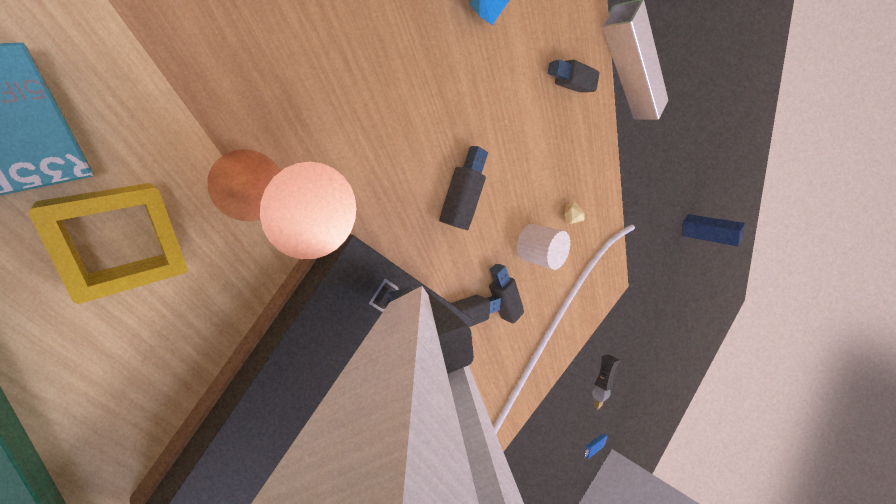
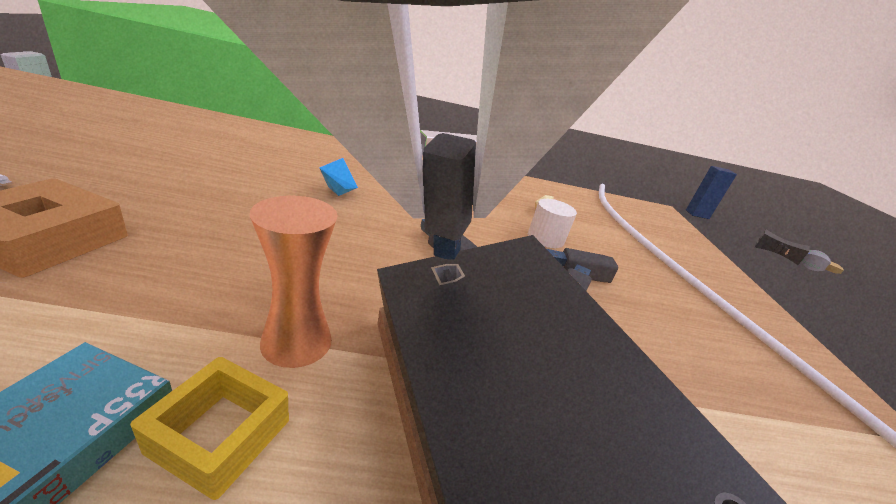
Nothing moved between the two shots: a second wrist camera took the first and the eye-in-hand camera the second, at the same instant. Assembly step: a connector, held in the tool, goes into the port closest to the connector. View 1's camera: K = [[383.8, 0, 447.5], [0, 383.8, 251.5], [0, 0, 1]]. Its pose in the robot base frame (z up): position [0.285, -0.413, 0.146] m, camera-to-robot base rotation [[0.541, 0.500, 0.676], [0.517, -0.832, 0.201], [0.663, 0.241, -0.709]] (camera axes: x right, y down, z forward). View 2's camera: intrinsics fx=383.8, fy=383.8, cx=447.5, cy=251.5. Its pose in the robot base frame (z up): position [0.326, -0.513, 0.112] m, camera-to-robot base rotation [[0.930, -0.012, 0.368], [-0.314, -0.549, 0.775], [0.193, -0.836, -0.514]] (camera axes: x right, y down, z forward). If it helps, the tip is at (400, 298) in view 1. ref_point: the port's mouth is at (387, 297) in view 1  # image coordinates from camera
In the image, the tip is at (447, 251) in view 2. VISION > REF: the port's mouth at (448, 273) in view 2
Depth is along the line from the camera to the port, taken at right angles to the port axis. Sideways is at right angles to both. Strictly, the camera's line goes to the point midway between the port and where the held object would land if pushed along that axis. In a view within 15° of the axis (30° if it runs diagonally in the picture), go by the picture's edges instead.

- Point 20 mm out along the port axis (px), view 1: (410, 310)
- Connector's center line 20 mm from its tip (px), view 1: (421, 320)
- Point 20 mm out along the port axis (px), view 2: (446, 226)
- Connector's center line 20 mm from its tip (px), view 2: (448, 206)
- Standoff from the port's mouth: 7.9 mm
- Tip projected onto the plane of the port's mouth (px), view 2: (448, 269)
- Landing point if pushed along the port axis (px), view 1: (391, 293)
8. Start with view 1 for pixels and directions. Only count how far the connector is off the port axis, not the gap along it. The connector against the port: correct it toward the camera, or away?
toward the camera
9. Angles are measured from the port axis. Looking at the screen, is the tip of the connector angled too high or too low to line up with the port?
Too high
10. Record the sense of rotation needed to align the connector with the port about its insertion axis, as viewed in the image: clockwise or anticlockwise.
anticlockwise
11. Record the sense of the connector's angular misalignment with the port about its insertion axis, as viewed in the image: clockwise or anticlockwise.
clockwise
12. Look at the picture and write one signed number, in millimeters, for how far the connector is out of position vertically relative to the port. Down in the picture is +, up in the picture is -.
-2.0 mm
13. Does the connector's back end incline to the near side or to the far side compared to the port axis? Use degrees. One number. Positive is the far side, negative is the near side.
-1
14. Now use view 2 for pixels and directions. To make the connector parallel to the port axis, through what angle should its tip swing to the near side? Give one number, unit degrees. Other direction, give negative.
8
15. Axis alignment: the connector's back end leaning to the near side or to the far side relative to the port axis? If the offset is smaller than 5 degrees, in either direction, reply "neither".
Near side
